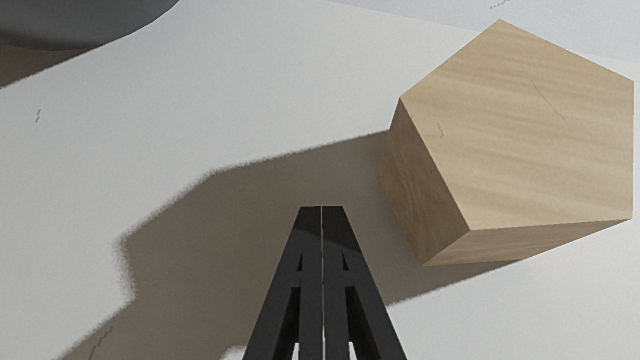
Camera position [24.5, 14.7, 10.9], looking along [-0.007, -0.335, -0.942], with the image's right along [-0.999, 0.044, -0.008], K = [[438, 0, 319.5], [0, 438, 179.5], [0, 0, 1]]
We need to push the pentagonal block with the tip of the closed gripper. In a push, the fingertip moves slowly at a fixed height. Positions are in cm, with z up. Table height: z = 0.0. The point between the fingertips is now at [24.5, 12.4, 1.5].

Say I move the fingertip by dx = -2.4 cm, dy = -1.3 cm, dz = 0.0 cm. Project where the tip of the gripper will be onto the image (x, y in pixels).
[421, 167]

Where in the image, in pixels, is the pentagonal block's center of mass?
[486, 164]

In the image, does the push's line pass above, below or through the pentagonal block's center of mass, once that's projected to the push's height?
Above it

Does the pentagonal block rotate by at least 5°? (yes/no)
yes

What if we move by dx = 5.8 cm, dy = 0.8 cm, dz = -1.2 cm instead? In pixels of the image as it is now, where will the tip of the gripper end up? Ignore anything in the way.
[83, 280]

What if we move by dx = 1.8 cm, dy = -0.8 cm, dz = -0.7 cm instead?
[244, 203]
